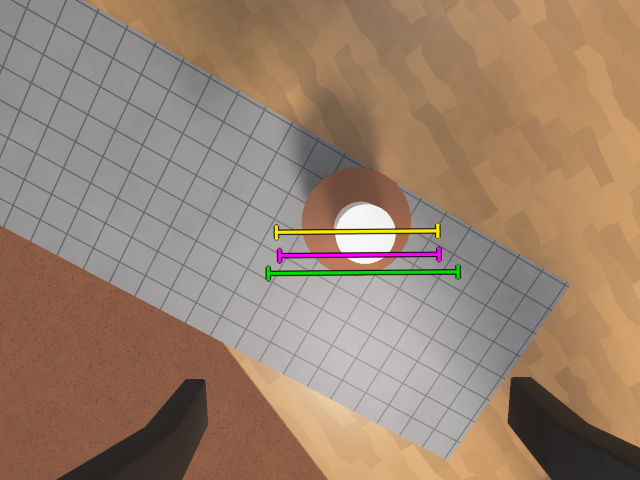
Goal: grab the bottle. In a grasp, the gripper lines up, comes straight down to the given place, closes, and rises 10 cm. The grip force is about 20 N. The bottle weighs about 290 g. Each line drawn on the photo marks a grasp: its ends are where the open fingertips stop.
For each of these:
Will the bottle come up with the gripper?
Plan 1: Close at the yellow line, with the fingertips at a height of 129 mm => Yes
